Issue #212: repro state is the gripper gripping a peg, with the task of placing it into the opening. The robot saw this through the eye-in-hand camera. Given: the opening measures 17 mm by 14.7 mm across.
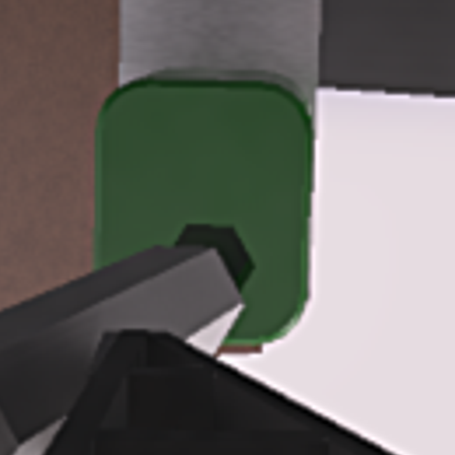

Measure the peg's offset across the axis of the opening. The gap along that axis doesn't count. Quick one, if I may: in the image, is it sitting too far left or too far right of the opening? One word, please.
right
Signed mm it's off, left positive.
-1.6 mm
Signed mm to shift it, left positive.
1.6 mm
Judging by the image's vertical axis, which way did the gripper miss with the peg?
Up
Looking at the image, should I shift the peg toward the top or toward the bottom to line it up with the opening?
Shift it toward the bottom of the image.
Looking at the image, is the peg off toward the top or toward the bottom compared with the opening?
It's off toward the top of the image.
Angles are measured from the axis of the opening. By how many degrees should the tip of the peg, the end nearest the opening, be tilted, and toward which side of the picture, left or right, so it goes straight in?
13° to the left
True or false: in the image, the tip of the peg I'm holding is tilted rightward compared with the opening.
True
